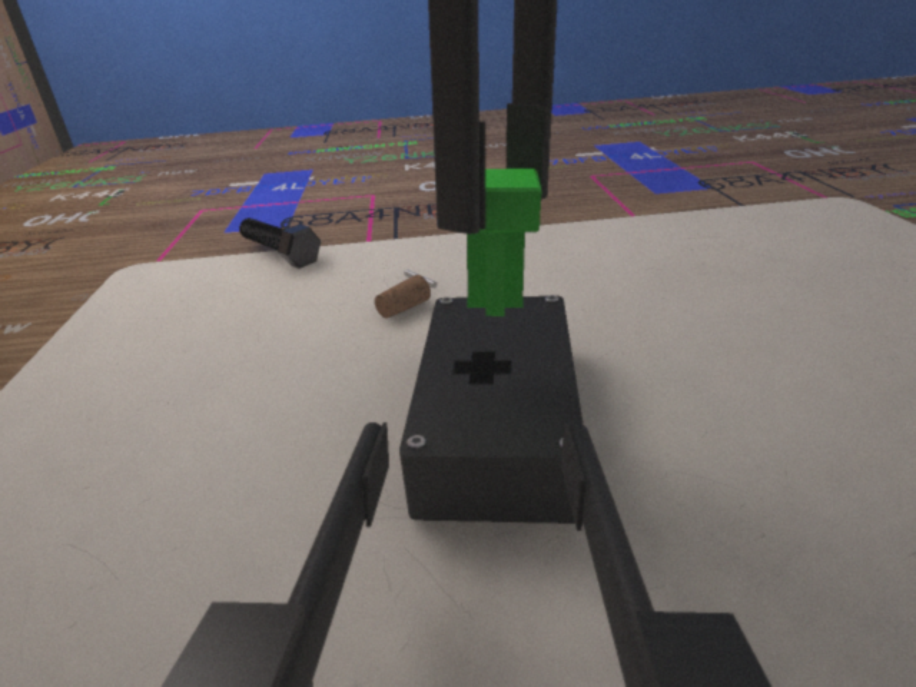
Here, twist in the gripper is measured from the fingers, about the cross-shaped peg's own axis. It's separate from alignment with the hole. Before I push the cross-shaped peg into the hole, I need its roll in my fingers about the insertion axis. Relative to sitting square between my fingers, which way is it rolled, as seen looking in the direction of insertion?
Counterclockwise
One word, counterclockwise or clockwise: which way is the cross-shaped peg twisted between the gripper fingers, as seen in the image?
counterclockwise
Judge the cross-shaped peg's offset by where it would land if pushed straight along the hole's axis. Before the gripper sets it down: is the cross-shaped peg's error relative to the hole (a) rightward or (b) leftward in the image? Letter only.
a
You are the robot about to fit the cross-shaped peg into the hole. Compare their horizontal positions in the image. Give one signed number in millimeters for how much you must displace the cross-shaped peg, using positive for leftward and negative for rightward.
+5.6 mm
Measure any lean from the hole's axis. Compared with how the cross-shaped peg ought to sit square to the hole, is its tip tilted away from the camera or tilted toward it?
Toward it
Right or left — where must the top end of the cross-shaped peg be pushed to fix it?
It must be pushed to the left.
